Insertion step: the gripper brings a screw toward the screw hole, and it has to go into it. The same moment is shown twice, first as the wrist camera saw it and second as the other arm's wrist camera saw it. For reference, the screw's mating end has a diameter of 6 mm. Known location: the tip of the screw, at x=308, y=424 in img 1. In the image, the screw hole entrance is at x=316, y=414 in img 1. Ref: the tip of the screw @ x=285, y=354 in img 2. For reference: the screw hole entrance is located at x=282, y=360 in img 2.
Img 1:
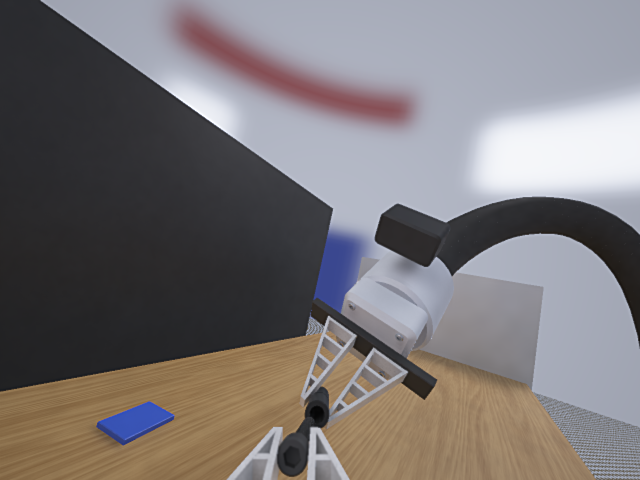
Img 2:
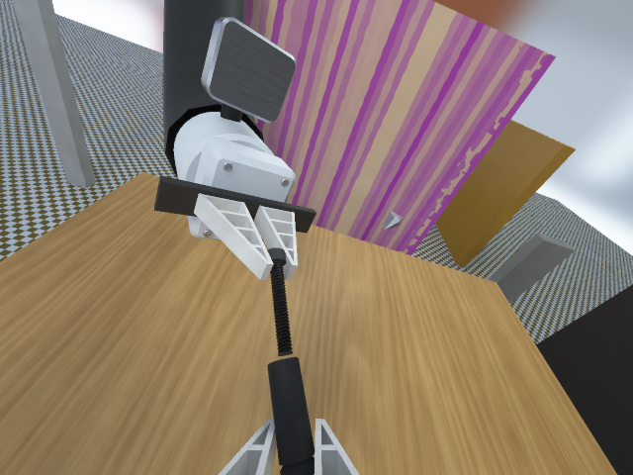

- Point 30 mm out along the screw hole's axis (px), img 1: x=313, y=432
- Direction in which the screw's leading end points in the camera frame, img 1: [0.06, 0.42, 0.90]
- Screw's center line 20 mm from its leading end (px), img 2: x=280, y=303
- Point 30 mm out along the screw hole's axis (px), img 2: x=271, y=283
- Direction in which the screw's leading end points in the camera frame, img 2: [0.18, 0.86, -0.49]
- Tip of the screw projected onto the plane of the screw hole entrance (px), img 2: x=286, y=361
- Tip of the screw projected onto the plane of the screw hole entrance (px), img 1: x=309, y=423
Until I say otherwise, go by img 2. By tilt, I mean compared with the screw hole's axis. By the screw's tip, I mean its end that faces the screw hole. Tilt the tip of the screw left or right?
Right
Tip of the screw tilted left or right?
Left
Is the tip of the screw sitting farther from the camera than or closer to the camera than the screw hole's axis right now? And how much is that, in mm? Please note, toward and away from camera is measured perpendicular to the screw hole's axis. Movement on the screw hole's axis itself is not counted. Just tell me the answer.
4.6 mm farther
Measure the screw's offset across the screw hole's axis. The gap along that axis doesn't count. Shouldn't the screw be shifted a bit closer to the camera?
Yes
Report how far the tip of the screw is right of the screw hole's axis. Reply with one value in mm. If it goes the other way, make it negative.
+1.2
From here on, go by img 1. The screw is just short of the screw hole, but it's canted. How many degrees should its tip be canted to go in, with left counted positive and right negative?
+2°
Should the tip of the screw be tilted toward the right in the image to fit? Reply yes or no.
no
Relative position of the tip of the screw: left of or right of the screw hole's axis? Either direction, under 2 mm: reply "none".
Left
